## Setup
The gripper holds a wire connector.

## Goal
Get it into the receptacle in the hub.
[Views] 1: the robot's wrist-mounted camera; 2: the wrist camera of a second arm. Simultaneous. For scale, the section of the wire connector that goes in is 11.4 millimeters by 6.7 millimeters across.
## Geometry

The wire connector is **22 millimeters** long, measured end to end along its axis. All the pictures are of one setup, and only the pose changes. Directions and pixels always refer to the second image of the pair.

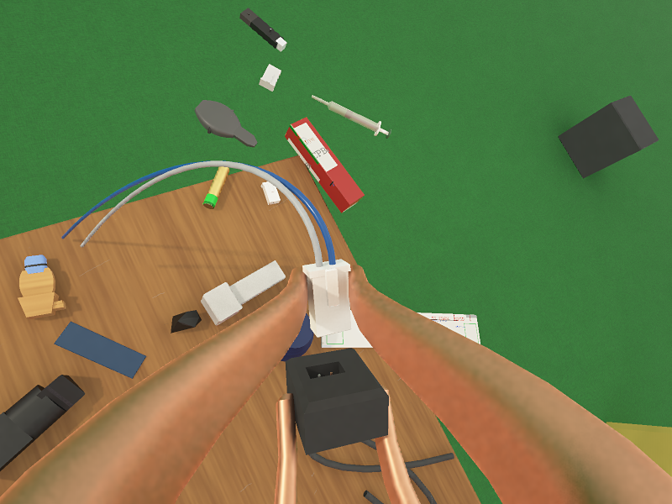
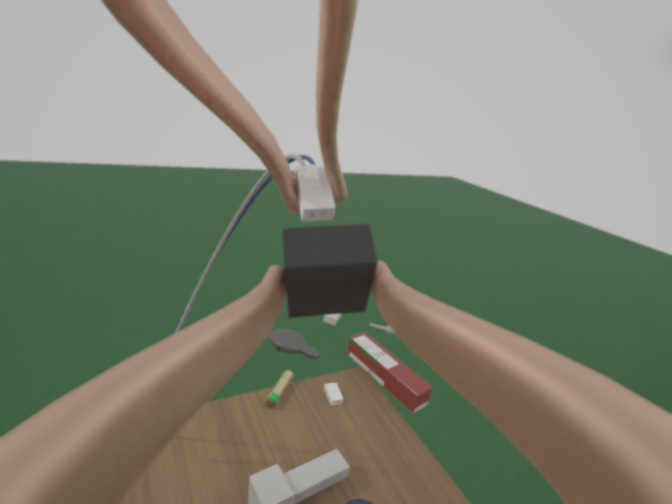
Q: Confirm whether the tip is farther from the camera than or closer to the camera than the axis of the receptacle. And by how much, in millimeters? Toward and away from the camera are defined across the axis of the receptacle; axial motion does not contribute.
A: 3 mm closer
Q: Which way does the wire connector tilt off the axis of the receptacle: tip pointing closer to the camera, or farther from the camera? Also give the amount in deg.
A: 0°
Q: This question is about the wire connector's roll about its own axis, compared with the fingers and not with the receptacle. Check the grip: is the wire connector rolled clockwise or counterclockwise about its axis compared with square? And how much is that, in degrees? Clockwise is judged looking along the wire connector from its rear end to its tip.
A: 19° counterclockwise
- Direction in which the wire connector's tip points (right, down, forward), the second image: [0.16, 0.80, -0.57]
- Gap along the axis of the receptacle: 16 mm

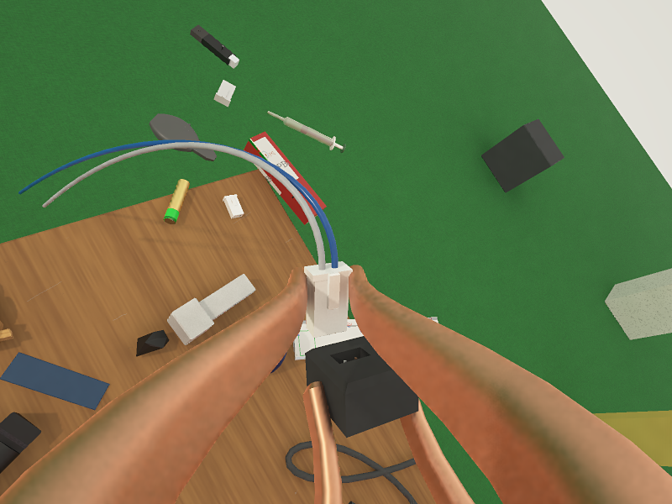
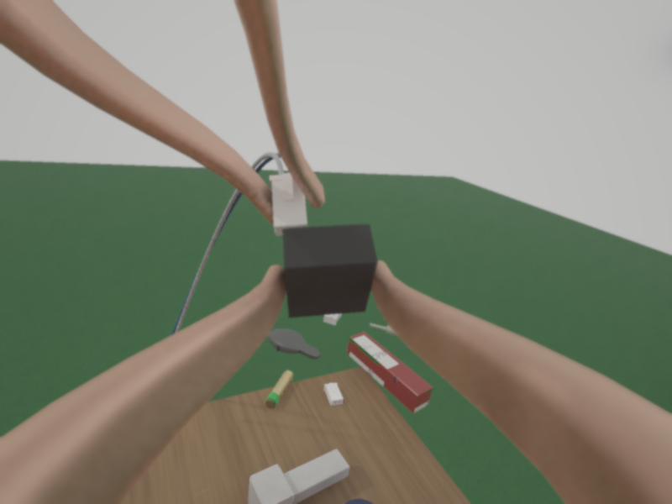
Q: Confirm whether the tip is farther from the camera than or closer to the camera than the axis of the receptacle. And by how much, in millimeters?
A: 1 mm closer
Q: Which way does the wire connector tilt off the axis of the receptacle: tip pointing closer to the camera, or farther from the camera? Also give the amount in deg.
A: 10° farther
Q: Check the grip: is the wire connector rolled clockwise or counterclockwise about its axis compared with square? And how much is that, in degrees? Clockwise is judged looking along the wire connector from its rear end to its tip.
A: 23° counterclockwise
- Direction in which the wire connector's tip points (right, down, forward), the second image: [0.11, 0.90, -0.43]
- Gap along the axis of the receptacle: 11 mm
